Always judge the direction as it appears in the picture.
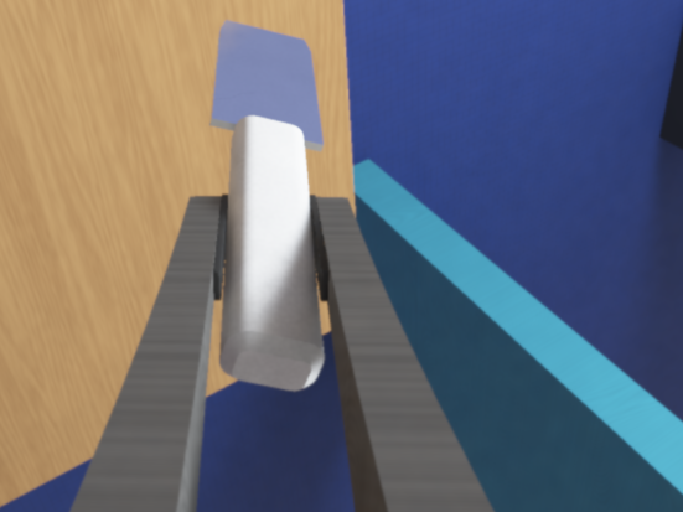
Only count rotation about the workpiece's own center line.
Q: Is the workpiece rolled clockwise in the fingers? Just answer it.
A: Yes
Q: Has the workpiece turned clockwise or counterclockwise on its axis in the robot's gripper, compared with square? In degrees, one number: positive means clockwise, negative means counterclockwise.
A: 15
